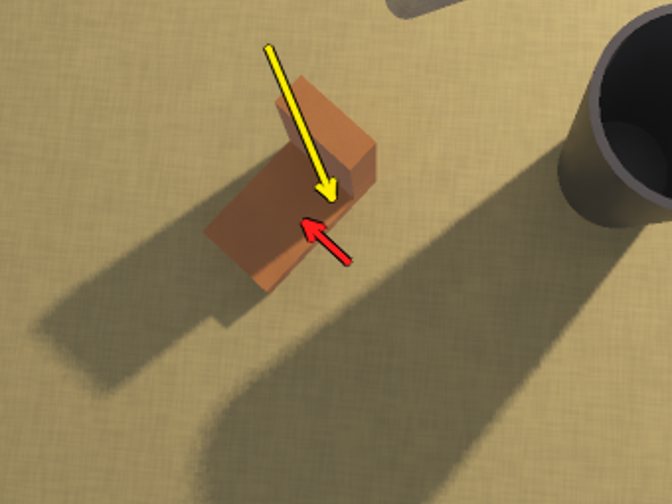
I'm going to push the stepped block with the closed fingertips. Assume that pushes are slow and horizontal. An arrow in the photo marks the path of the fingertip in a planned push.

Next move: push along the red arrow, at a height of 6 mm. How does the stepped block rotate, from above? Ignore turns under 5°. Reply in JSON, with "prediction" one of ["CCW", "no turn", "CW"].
{"prediction": "CW"}
